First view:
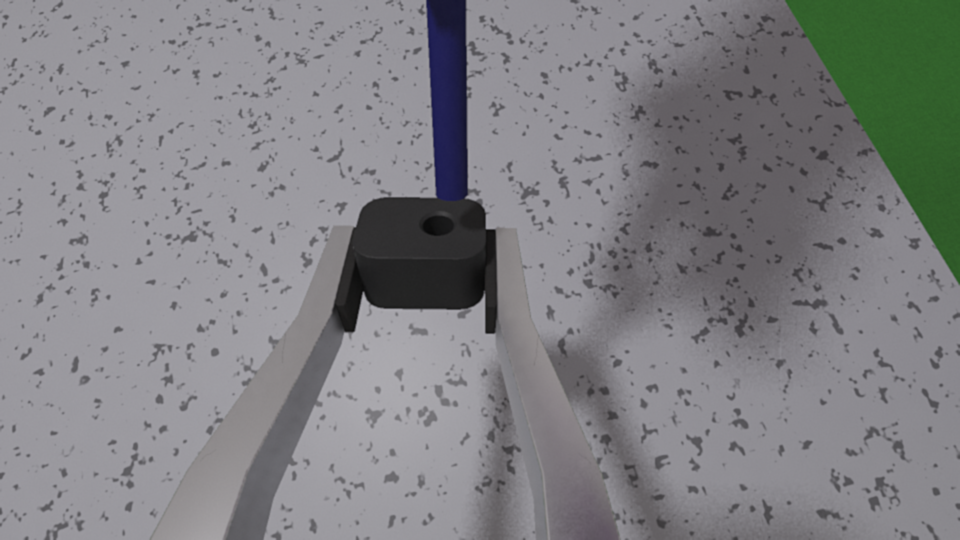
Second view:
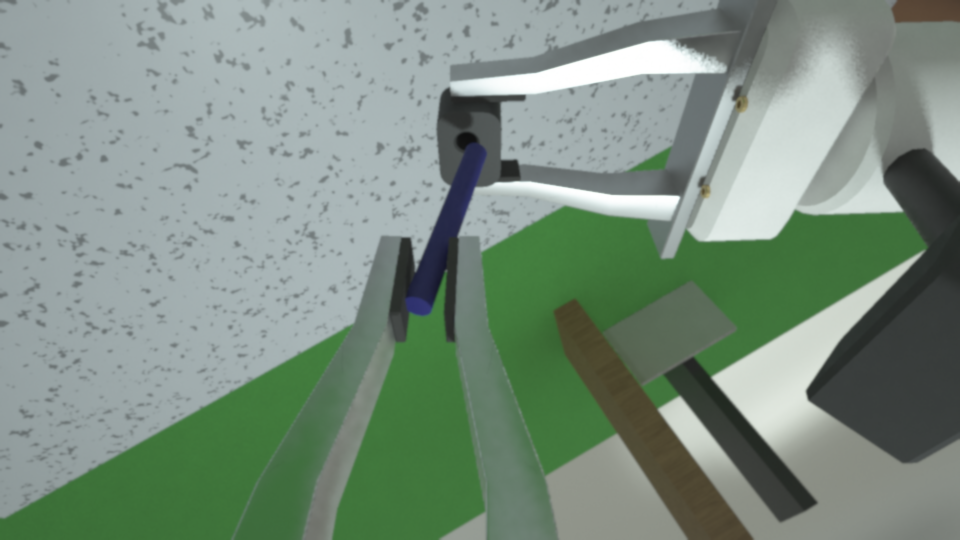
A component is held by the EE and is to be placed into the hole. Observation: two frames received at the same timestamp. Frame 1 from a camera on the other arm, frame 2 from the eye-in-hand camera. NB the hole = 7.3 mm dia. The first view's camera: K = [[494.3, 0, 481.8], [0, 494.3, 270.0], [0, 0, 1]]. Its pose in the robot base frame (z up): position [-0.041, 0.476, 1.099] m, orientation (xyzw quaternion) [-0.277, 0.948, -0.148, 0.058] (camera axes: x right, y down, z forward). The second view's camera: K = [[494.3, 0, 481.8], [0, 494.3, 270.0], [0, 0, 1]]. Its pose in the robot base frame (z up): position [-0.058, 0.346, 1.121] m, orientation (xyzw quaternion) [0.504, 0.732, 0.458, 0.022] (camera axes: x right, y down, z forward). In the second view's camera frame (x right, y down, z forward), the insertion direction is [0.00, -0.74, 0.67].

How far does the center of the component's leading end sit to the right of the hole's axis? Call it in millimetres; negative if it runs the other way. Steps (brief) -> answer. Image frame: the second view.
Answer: Tip at [476, 152], hole at [466, 142]
Gap along the axis ≈ 11.0 mm
Pushed straight in, it lands at [476, 132]
Its miss has a component of 9.6 px to the right
Scale that way ≈ 3.06 px/mm
Offset = 9.6 / 3.06 = 3.1 mm
Answer: 3.1
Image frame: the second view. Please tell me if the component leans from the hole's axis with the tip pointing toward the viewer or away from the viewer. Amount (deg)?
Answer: toward, 1°
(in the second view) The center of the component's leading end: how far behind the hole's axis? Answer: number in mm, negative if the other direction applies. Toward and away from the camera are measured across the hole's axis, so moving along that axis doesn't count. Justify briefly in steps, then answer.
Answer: The second view: tip at [476, 152], hole at [466, 142]
The first view: tip at [451, 193], hole at [438, 223]
Let g be the gap along the axis, d the offset away from the second view's camera, and s the offset to the right in the second view
s ≈ 3.1 mm
In the second view it looks 2.8 mm out along the axis: 0.55 g + 0.84 d - 0.01 s = 2.8
In the first view it looks 5.9 mm out along the axis: 0.76 g + 0.1 d - 0.64 s = 5.9
Solving: g = 10.9 mm, d = -3.7 mm
Answer: -3.7
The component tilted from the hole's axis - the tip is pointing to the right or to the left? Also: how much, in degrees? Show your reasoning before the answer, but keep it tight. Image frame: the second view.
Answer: Tip at [476, 152]
50 mm back along its center line: [431, 270]
If it were straight, that would be at [473, 272]
The difference has a component of 42.9 px to the left
At about 4.14 px/mm, that's 42.9 / 4.14 = 10.4 mm
Its back end leans asin(10.4 / 50) = 12° that way, so its tip points to the right
Answer: right, 12°
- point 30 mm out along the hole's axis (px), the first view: [430, 100]
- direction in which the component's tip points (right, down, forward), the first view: [-0.01, 0.83, 0.56]
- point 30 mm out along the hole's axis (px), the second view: [464, 201]
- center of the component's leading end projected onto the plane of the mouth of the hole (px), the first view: [453, 233]
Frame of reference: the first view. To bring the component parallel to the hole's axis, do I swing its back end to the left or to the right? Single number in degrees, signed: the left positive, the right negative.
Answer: 1
